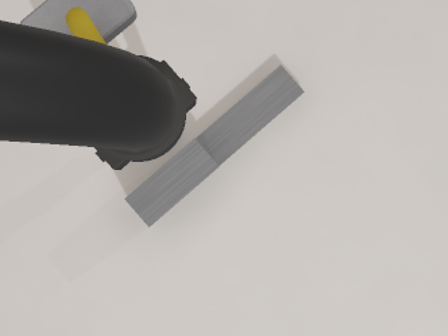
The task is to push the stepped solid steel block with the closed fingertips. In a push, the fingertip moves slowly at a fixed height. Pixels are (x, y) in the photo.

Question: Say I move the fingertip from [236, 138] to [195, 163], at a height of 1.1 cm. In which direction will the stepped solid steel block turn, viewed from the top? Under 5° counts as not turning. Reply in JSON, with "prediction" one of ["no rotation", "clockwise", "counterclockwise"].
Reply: {"prediction": "no rotation"}
